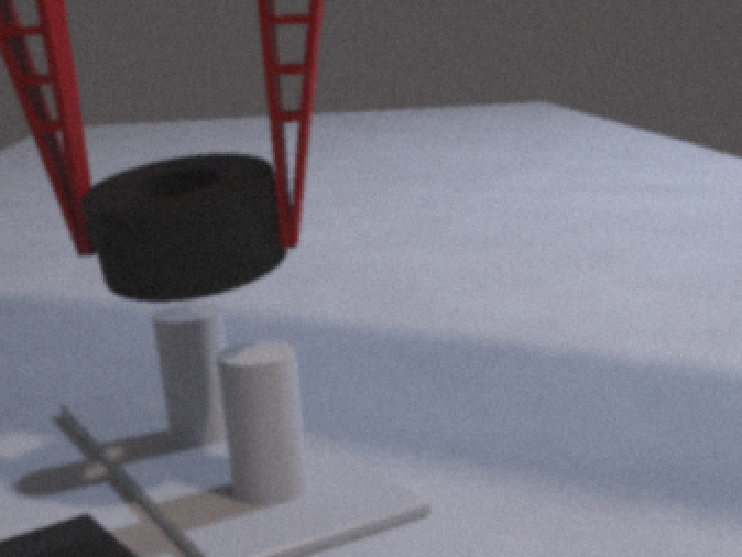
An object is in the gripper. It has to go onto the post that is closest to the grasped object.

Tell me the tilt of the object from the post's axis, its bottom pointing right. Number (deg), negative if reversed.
6

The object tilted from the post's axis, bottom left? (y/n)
No

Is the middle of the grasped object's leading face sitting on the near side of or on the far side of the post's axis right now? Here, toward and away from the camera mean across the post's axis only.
Far side

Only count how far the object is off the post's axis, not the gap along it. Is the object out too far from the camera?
Yes

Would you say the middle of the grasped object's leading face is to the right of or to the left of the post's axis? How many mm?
Left, 11.6 mm

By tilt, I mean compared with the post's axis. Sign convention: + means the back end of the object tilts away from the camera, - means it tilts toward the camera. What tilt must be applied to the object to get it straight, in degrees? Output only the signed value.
+8

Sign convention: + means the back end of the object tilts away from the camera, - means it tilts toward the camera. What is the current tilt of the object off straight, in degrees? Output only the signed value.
-8

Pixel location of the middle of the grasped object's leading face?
[197, 264]

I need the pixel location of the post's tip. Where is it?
[256, 352]

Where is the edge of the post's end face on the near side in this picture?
[258, 364]

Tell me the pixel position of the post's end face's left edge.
[216, 356]

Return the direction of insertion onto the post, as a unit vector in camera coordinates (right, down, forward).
[0.04, 0.92, 0.39]

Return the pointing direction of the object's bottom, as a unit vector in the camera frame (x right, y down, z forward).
[0.11, 0.84, 0.53]

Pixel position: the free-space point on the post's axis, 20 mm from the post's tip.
[247, 274]

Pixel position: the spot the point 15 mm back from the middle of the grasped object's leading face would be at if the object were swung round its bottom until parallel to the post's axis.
[189, 201]

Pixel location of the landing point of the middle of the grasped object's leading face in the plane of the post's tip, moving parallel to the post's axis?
[208, 353]
